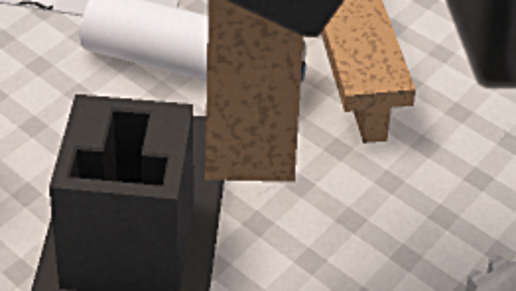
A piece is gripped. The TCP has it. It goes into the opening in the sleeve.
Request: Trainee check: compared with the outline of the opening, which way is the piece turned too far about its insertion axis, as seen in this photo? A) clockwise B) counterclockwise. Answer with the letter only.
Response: B

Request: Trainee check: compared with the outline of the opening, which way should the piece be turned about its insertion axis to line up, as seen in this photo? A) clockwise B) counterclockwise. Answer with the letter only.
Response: A

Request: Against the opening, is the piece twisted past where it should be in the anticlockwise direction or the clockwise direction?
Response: anticlockwise

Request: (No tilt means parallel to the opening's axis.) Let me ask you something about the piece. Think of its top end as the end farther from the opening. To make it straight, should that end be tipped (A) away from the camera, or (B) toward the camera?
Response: B

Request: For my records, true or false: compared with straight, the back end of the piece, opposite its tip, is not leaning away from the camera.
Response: False

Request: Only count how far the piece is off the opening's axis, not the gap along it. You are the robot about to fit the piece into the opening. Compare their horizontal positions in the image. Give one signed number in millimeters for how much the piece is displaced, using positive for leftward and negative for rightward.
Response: -22.2 mm

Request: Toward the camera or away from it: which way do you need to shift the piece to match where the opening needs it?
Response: Away

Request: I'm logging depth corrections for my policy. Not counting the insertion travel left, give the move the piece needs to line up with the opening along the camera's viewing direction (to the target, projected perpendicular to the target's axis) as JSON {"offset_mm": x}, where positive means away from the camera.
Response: {"offset_mm": 8.6}
